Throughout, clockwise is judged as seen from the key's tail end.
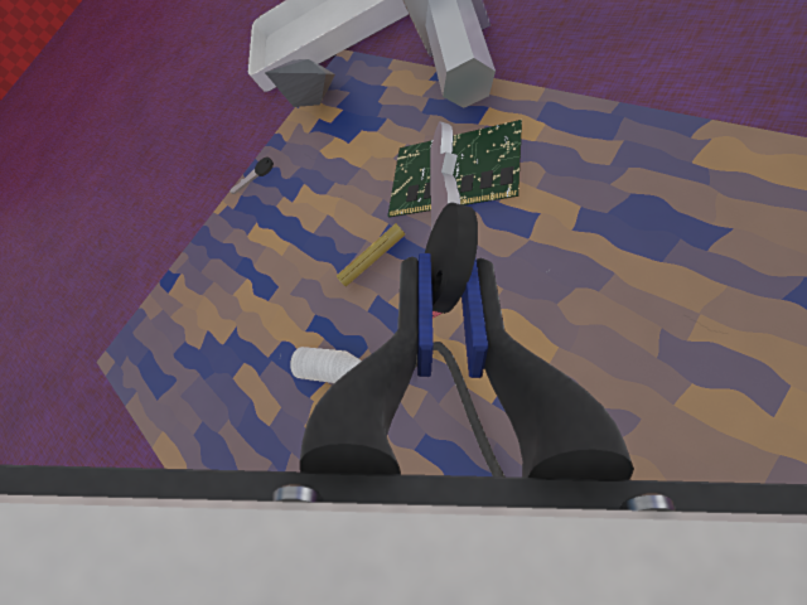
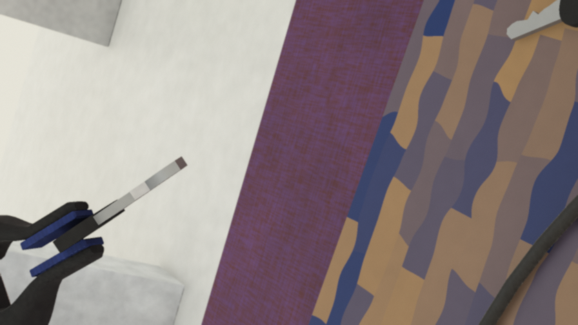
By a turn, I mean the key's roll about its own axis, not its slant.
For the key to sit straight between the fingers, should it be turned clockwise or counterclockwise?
counterclockwise
